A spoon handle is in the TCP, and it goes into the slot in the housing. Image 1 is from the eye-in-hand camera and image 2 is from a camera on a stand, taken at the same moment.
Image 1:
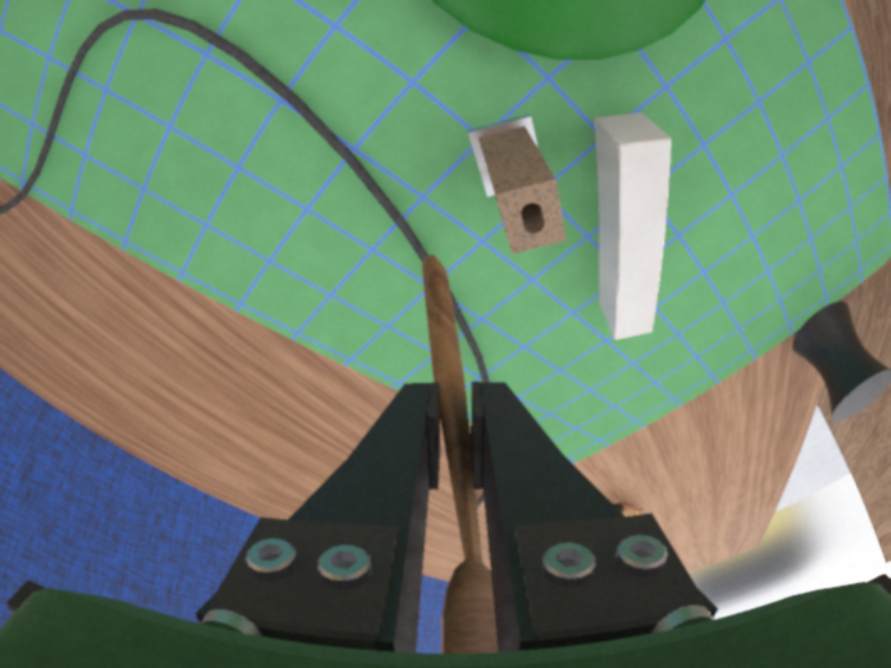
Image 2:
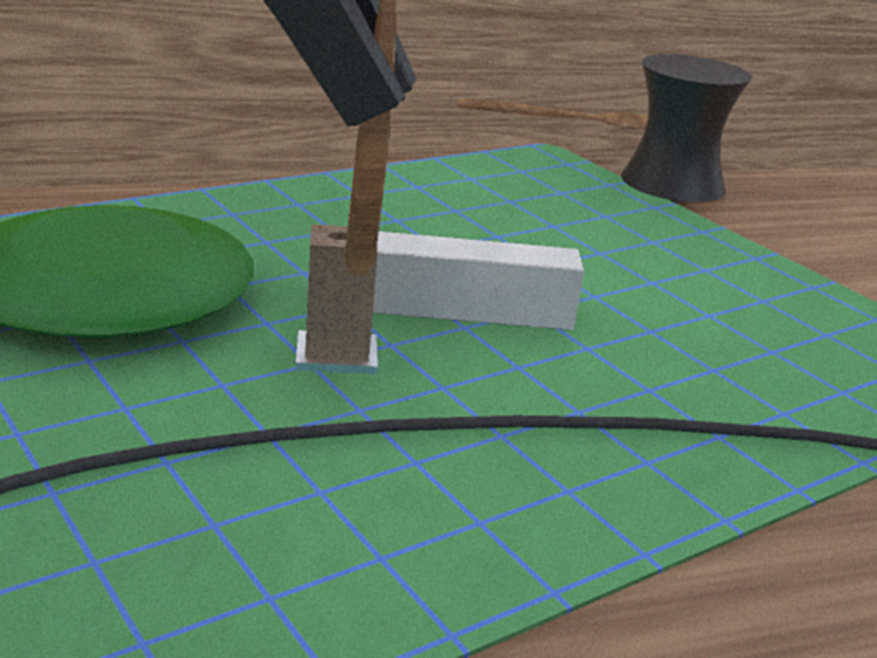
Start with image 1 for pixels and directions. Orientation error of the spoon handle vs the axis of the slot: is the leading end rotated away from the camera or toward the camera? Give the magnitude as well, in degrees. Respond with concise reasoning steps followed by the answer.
If it were straight, the spoon handle would be seen about 38° from end-on
It's seen about 39° from end-on
Its rear end leans 39 - 38 = 1° away from the camera, so its leading end points toward the camera
So: toward, 1°
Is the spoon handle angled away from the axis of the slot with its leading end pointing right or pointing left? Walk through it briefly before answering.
Leading end at (433, 261)
50 mm back along its center line: (451, 398)
If it were straight, that would be at (441, 396)
The difference has a component of 8.6 px right
At about 4.32 px/mm, that's 8.6 / 4.32 = 2.0 mm
Its rear end leans asin(2.0 / 50) = 2° that way, so its leading end points left
So: left
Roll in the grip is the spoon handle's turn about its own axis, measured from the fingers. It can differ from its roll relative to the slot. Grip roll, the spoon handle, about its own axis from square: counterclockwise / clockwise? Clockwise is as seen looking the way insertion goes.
counterclockwise
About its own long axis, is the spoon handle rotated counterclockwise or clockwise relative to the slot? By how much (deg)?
counterclockwise, 16°
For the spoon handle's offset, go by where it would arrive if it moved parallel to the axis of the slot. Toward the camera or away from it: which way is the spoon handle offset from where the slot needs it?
Away
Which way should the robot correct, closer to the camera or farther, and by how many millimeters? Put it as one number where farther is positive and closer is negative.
-7.1 mm
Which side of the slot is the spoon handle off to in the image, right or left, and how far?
Left, 31.9 mm
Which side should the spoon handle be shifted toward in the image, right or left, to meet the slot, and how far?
Right, 31.9 mm
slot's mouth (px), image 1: (532, 218)
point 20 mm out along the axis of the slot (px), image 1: (548, 259)
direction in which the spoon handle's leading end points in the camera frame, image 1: [-0.10, -0.74, 0.66]
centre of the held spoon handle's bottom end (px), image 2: (358, 273)
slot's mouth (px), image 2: (344, 236)
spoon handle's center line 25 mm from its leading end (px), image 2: (366, 197)
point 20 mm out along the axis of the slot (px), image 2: (347, 180)
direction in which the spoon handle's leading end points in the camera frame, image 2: [-0.13, 0.90, 0.42]
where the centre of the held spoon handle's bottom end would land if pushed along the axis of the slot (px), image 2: (358, 278)
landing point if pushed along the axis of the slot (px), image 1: (433, 257)
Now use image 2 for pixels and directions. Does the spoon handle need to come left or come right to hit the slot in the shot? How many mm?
Left, 5.4 mm
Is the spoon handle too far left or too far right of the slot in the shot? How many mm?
Right, 5.4 mm
